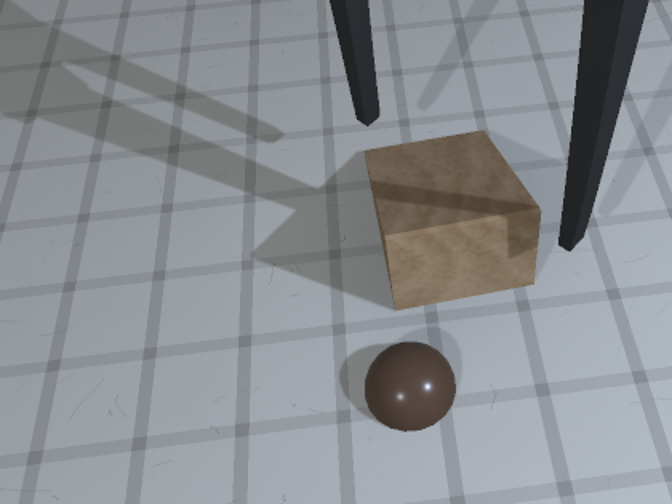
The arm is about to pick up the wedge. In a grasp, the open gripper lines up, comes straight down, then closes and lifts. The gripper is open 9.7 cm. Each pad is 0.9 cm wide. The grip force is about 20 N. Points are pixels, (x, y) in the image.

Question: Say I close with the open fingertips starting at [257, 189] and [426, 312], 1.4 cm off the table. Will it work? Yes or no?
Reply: No
